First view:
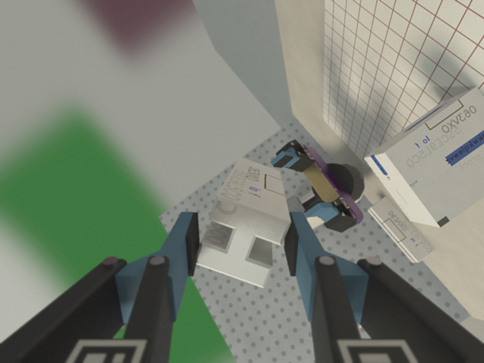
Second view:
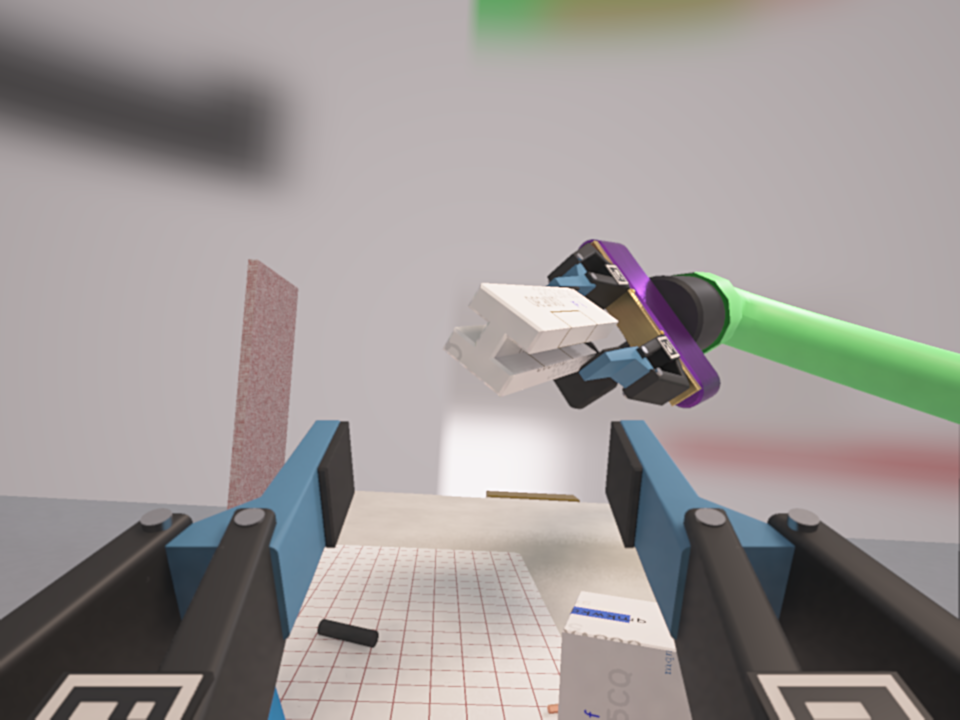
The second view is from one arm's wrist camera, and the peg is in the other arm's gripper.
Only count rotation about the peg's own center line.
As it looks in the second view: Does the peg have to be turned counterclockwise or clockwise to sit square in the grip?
clockwise
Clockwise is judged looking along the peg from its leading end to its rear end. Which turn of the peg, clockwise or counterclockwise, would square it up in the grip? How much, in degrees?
clockwise, 19°
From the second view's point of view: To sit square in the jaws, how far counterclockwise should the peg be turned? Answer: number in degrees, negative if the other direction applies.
-19
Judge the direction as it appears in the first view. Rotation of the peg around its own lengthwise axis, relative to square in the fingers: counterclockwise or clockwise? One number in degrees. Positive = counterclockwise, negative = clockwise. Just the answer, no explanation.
-19
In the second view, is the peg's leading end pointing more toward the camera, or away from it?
toward
